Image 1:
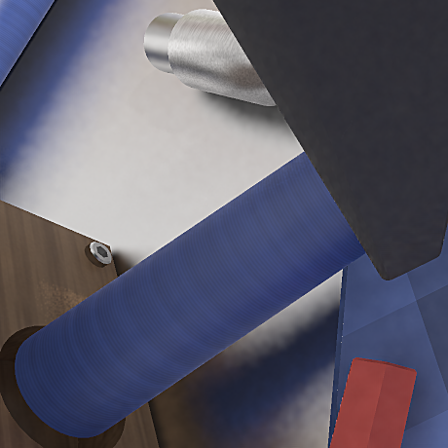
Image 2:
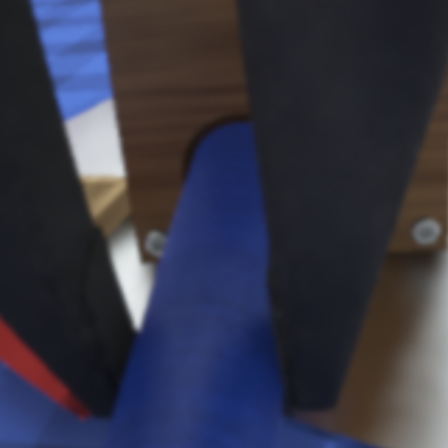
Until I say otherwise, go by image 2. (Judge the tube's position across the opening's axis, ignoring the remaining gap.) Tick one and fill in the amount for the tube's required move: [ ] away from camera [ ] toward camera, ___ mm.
Away from camera, 1.3 mm

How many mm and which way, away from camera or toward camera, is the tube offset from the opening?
1.3 mm toward the camera.

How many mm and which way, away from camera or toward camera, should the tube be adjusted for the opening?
1.3 mm away from the camera.
